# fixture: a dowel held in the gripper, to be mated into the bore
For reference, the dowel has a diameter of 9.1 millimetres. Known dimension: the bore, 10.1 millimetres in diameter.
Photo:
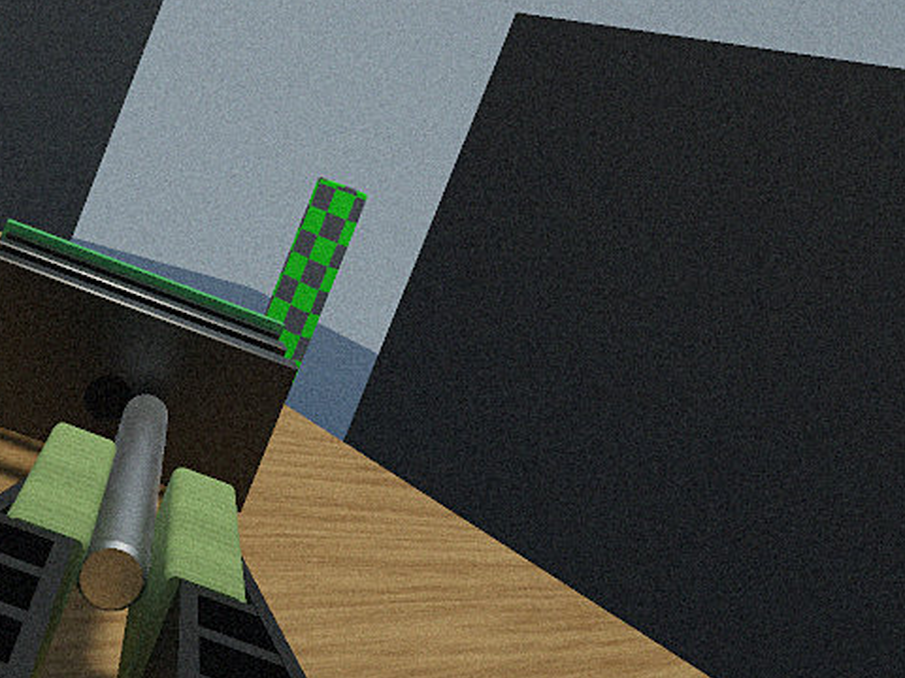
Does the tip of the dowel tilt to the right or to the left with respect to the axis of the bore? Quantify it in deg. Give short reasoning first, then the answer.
Tip at (145, 415)
50 mm back along its center line: (127, 503)
If it were straight, that would be at (139, 507)
The difference has a component of 12.8 px to the left
At about 6.61 px/mm, that's 12.8 / 6.61 = 1.9 mm
Its rear end leans asin(1.9 / 50) = 2° that way, so its tip points to the right
=> Right, 2°
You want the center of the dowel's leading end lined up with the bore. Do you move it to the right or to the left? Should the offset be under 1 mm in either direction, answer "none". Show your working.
Tip at (145, 415), bore at (108, 398)
Gap along the axis ≈ 8.2 mm
Pushed straight in, it lands at (146, 405)
Its miss has a component of 38.8 px to the right
Scale that way ≈ 4.76 px/mm
Offset = 38.8 / 4.76 = 8.2 mm
=> Left
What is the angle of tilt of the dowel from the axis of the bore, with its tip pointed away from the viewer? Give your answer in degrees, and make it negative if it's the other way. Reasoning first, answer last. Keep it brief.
If it were straight, the dowel would be seen about 16° from end-on
It's seen about 15° from end-on
Its rear end leans 16 - 15 = 1° toward the viewer, so its tip points away from the viewer
=> +1
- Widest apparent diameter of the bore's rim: 48 px
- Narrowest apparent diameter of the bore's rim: 47 px
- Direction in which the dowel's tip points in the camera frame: [-0.03, -0.06, 1.00]
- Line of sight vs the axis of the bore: 15°
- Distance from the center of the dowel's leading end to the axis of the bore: 8.2 mm
